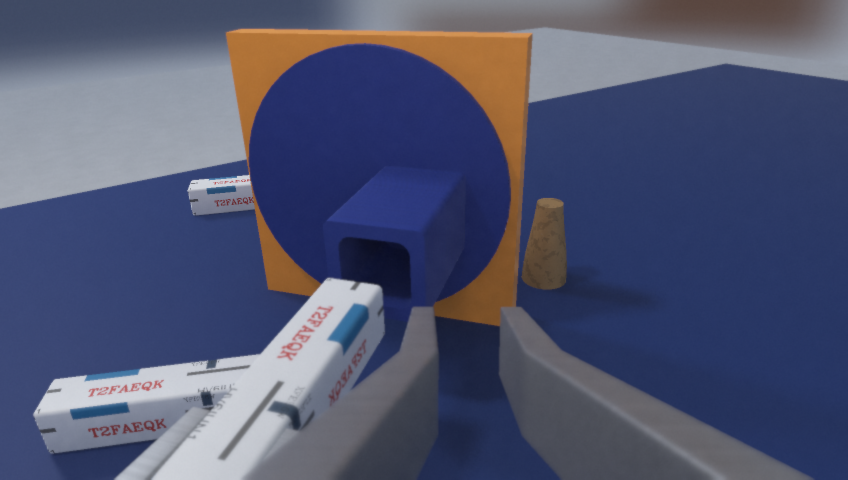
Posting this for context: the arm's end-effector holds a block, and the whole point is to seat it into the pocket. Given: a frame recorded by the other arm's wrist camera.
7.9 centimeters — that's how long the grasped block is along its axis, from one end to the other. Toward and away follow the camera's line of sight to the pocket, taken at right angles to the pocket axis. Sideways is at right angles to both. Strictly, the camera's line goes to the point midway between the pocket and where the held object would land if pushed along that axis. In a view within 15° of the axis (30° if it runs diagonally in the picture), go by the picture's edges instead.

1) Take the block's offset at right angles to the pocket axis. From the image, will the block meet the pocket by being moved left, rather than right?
Yes
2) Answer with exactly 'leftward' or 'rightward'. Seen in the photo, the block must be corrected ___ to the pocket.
leftward
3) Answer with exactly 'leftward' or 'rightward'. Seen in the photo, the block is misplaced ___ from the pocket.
rightward
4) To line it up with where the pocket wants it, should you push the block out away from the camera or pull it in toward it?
Pull in
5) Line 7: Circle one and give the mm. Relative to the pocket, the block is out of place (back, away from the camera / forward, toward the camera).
Back, away from the camera, 2 mm
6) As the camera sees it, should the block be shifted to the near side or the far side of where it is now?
the near side
